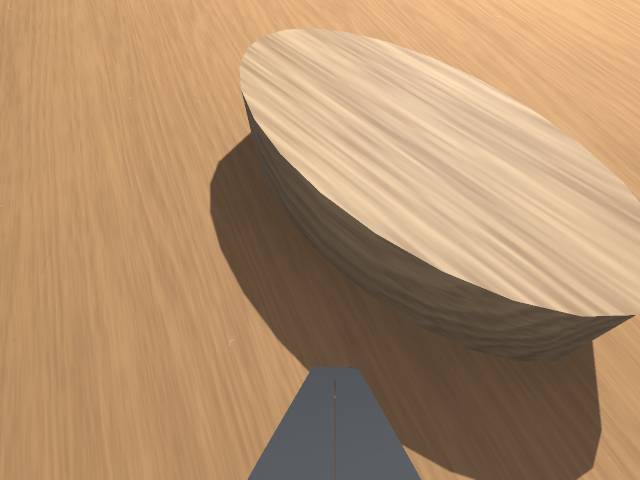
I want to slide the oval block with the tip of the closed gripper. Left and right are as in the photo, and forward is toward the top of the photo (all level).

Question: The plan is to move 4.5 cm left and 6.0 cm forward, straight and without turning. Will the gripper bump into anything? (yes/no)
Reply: no

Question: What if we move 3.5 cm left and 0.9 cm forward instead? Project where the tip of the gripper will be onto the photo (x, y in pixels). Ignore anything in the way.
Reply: (232, 346)

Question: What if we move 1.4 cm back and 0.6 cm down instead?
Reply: (336, 421)

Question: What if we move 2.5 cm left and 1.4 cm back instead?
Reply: (256, 419)
